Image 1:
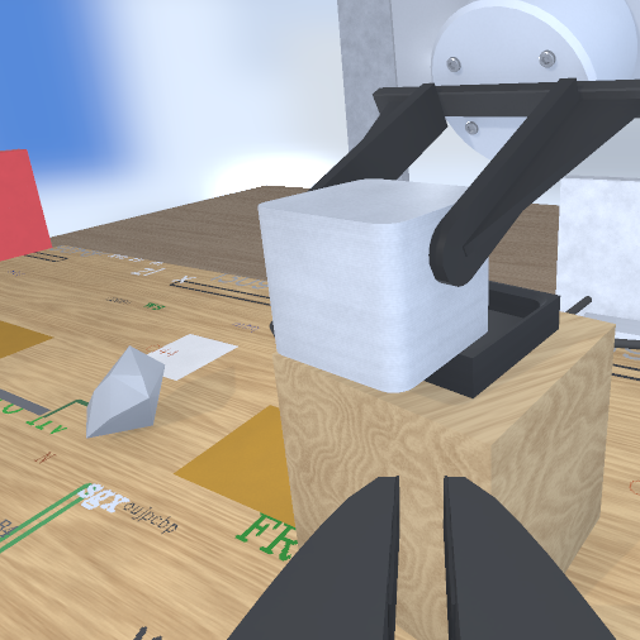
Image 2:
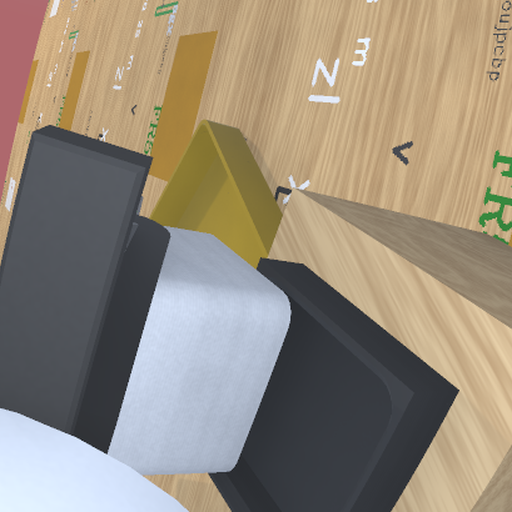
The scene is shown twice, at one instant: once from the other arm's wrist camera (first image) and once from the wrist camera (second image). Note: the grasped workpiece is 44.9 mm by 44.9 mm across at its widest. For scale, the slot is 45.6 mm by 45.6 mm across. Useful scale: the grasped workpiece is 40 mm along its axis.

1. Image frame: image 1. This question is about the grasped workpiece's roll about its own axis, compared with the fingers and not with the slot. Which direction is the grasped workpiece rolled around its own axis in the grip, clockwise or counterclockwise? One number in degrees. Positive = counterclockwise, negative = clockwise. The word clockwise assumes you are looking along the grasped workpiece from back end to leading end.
3
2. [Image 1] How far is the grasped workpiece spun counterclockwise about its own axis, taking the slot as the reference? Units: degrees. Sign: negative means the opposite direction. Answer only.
3
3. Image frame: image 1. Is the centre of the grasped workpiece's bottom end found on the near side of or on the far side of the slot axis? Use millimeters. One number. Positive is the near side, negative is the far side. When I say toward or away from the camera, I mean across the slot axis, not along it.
22.8
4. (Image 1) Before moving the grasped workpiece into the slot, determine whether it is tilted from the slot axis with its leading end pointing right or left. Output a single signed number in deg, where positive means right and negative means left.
0
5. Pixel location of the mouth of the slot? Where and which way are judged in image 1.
(448, 304)
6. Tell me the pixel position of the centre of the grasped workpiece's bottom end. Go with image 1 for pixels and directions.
(385, 338)
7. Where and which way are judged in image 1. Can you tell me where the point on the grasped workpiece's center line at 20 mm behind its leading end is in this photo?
(380, 270)
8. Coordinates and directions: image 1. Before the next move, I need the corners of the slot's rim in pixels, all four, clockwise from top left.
(346, 312), (434, 272), (547, 296), (469, 350)
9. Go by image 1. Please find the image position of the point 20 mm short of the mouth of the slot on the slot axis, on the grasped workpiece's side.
(447, 244)
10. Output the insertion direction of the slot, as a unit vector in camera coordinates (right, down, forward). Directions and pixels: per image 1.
[0.04, 0.95, 0.32]
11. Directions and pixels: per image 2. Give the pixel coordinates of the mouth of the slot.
(277, 426)
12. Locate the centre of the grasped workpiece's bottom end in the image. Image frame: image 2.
(216, 347)
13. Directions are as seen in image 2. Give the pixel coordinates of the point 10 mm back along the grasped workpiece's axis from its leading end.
(178, 345)
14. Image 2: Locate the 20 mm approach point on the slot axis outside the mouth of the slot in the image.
(188, 428)
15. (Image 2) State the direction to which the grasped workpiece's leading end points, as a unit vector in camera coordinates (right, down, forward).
[0.86, 0.17, 0.48]
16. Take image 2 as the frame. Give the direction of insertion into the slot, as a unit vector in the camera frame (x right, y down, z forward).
[0.86, 0.17, 0.48]
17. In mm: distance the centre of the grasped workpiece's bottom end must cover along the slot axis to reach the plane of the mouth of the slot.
0.2 mm
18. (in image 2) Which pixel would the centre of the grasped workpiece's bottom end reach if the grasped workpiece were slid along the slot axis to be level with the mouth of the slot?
(216, 347)
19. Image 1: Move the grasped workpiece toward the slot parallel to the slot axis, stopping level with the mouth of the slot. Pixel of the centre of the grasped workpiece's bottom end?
(385, 338)
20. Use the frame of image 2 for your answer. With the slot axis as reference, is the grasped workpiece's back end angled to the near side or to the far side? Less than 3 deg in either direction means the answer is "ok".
ok
